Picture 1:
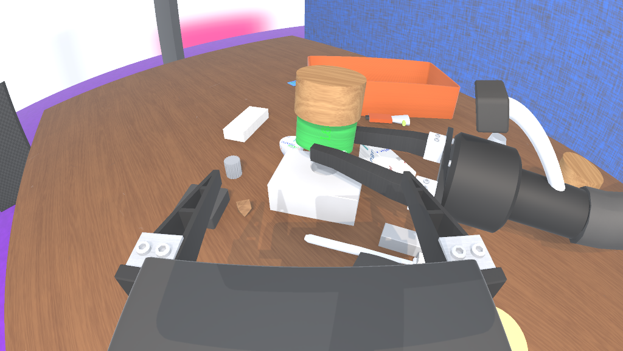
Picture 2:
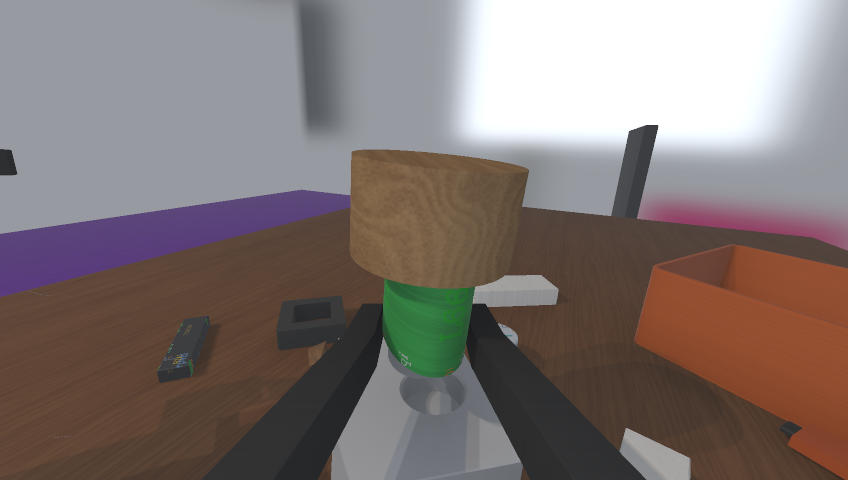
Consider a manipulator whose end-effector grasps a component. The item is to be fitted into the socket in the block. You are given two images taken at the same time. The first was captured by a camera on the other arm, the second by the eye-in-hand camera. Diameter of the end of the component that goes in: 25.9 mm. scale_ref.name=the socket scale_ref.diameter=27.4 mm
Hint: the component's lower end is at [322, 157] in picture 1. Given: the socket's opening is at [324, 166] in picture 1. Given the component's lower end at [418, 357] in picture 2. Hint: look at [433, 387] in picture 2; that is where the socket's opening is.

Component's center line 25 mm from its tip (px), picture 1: [325, 133]
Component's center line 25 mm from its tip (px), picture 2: [424, 305]
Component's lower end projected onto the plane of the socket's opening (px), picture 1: [322, 169]
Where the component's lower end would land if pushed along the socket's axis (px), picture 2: [417, 387]
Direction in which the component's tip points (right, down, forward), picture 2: [-0.09, 0.94, 0.33]
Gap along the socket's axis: 15 mm

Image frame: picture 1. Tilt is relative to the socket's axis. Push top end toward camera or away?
toward

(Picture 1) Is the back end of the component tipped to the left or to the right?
right

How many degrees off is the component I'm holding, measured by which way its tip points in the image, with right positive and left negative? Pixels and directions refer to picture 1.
-4°
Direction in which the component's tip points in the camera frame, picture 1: [-0.07, 0.80, 0.59]

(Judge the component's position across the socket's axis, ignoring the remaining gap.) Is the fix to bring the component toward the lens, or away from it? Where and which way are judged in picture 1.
Away from the lens, 6 mm.

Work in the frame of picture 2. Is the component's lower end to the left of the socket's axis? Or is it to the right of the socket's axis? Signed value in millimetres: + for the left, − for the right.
7

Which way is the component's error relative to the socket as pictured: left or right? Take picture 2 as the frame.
Left
